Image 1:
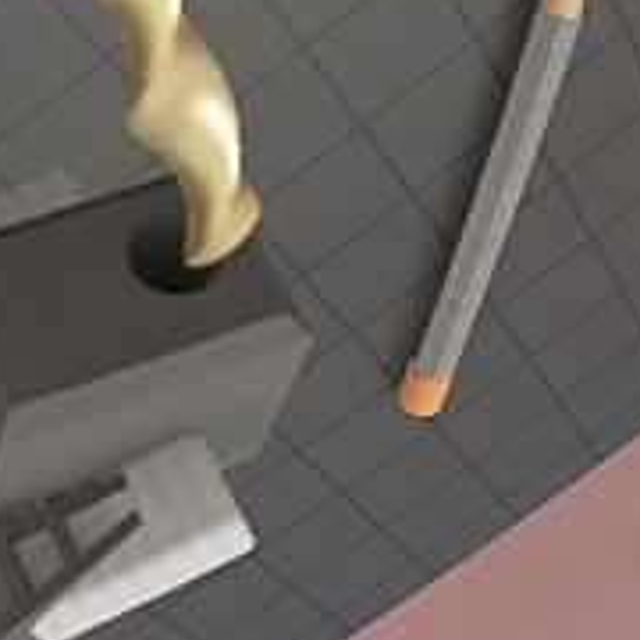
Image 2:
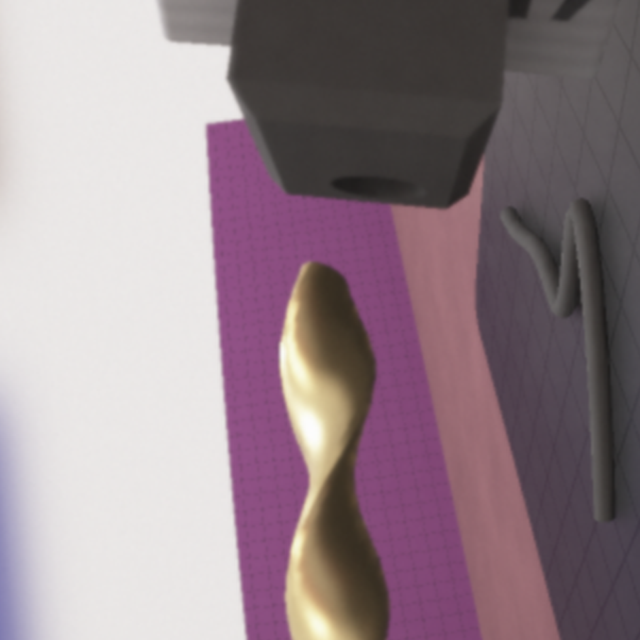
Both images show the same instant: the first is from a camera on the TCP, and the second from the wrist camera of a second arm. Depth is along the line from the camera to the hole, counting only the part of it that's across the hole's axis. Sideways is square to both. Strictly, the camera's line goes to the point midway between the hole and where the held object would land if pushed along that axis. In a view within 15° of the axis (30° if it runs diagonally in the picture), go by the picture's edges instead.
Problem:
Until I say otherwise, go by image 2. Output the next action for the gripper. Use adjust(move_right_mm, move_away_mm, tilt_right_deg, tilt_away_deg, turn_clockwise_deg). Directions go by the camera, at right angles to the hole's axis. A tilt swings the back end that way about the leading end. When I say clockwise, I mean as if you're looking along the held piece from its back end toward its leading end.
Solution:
adjust(3.6, -1.2, -8, 20, 0)
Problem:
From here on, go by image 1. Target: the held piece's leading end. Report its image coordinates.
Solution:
[222, 230]
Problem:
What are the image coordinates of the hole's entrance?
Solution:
[174, 252]
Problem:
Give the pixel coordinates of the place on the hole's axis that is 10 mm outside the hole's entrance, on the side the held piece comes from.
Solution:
[194, 185]
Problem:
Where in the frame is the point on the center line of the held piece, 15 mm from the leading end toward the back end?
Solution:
[181, 119]
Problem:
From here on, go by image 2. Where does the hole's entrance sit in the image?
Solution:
[378, 188]
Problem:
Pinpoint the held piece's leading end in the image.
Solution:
[325, 281]
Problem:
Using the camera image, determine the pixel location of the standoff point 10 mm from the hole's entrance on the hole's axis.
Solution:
[366, 304]
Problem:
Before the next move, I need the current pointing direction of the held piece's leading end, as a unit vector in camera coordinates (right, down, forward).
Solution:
[-0.05, -0.85, 0.52]
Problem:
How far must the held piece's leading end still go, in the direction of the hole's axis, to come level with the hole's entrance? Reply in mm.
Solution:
8.3 mm
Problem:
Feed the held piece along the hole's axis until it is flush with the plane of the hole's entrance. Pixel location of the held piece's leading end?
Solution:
[336, 186]
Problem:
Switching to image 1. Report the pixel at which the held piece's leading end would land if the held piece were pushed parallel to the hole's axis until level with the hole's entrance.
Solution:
[204, 284]
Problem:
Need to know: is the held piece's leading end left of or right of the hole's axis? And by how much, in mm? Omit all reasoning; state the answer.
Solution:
3.2 mm right
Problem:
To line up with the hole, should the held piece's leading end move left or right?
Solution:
Left
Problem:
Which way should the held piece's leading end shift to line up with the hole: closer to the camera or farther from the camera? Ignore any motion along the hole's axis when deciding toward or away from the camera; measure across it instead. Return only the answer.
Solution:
Farther
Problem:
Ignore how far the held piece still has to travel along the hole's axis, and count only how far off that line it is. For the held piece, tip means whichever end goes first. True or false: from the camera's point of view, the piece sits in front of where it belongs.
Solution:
True
